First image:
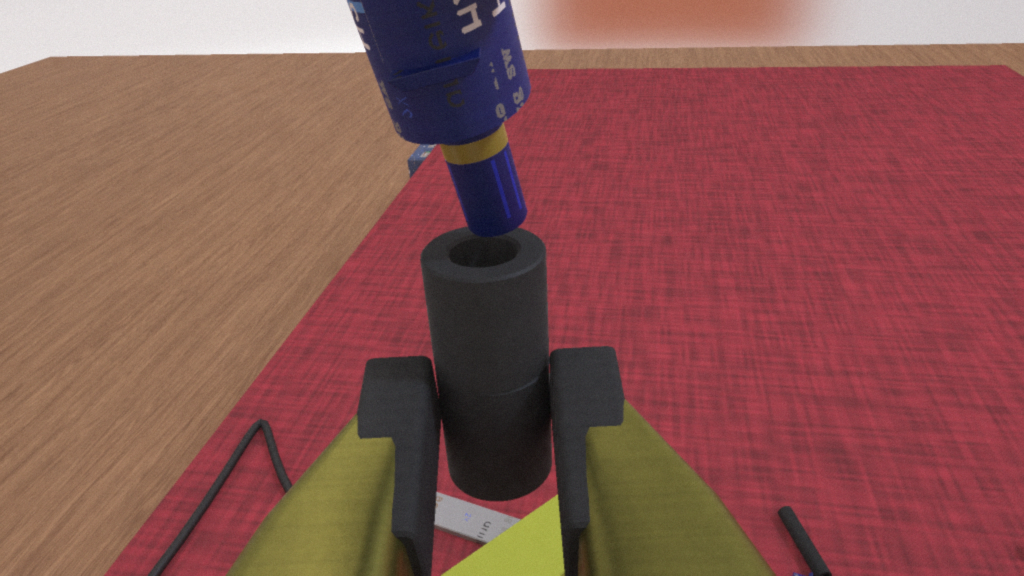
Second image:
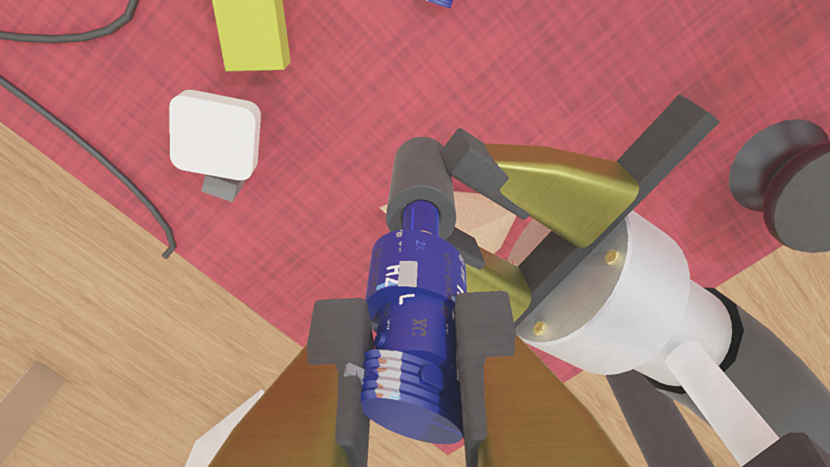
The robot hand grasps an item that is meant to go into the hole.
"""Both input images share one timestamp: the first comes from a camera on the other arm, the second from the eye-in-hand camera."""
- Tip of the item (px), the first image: (498, 220)
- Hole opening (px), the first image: (483, 249)
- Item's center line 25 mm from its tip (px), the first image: (447, 54)
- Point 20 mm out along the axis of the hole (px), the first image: (472, 115)
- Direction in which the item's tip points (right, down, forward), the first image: [0.24, 0.77, 0.59]
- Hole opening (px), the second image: (421, 218)
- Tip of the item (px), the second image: (421, 214)
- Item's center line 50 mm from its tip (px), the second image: (414, 379)
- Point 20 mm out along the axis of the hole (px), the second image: (420, 255)
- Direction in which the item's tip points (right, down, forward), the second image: [0.03, -0.65, 0.76]
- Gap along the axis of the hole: 0.0038 m
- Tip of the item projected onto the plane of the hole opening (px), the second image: (421, 208)
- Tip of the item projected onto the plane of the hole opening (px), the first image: (499, 243)
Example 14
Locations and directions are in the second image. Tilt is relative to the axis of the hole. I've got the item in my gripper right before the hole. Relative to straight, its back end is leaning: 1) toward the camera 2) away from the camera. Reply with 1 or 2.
2
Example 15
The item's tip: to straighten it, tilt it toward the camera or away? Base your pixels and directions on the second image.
Away, by 13.2°.
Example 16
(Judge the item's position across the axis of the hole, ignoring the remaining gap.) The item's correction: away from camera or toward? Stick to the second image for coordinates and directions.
Away from the camera.
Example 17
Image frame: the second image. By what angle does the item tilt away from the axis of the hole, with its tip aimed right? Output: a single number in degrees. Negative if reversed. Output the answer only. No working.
0.9
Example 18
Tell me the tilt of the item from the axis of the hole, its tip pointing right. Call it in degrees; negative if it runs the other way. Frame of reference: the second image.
0.9
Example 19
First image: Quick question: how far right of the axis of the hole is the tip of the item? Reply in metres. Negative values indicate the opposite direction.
0.0026
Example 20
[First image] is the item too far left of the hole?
no
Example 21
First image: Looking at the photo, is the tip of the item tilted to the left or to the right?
To the right.
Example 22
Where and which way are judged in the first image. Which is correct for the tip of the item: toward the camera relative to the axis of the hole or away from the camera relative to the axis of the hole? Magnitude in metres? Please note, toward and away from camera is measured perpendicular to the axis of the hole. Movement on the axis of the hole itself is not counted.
Away, 0.0017 m
